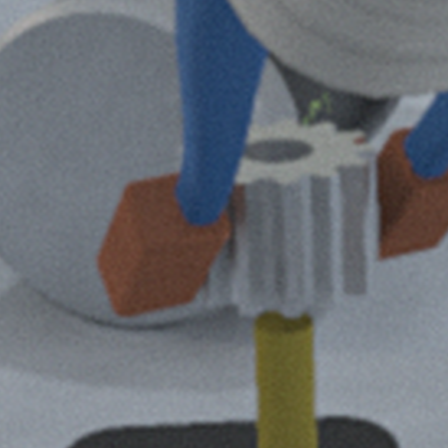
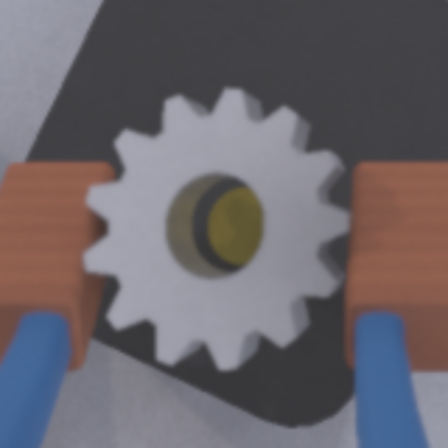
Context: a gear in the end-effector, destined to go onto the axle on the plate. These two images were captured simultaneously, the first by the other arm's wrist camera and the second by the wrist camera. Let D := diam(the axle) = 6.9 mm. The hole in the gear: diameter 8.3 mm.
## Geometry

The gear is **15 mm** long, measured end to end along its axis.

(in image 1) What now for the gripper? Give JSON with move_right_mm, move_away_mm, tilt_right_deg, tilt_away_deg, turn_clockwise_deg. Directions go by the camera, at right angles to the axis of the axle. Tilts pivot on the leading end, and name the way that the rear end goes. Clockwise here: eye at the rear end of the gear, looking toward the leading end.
{"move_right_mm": 0.2, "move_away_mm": -0.1, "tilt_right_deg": 0, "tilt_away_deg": 0, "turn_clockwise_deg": 0}
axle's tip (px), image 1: (283, 321)
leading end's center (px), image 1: (280, 277)
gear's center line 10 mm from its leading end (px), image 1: (277, 194)
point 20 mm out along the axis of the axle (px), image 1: (278, 155)
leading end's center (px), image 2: (236, 224)
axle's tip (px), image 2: (244, 225)
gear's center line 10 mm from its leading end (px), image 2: (222, 225)
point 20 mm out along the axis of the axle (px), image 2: (217, 229)
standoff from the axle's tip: 5.4 mm
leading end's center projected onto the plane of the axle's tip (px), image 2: (242, 223)
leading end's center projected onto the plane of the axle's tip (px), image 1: (281, 320)
